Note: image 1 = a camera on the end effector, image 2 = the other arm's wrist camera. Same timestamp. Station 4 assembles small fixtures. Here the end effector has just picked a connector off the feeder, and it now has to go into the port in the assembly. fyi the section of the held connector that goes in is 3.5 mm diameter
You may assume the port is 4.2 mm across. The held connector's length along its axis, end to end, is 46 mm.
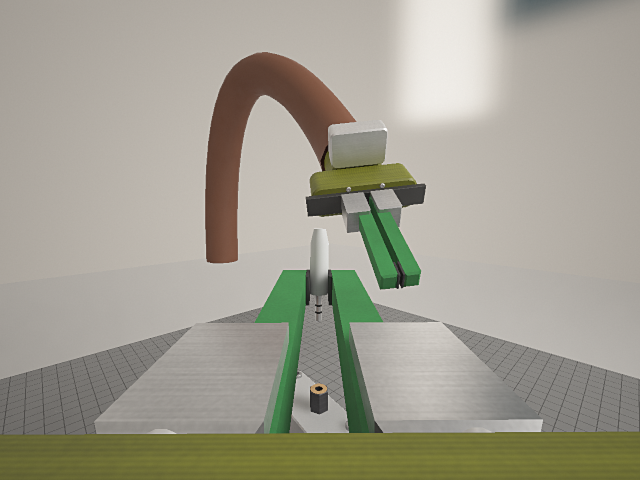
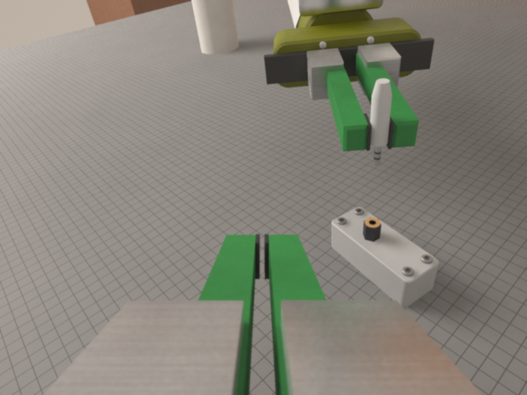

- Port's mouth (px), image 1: [318, 388]
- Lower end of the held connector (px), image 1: [318, 320]
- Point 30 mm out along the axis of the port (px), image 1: [318, 334]
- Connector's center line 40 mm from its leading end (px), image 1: [319, 241]
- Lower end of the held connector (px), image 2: [376, 164]
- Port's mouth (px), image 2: [372, 222]
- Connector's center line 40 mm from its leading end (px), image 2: [381, 93]
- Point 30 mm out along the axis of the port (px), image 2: [376, 180]
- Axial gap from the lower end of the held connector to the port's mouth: 38.2 mm
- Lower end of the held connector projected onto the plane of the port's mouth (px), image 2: [371, 219]
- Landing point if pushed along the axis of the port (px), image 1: [318, 392]

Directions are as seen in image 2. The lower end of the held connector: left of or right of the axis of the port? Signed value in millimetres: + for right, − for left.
-0.6

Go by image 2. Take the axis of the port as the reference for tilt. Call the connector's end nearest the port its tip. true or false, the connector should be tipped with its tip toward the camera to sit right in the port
true

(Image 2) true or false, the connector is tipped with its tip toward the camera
false

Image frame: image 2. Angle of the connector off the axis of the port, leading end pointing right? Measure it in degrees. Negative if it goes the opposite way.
1

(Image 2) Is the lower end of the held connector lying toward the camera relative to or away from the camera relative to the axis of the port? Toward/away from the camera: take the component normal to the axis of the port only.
Away

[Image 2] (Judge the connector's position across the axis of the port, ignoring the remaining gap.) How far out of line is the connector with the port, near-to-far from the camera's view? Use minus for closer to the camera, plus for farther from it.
+3.0 mm
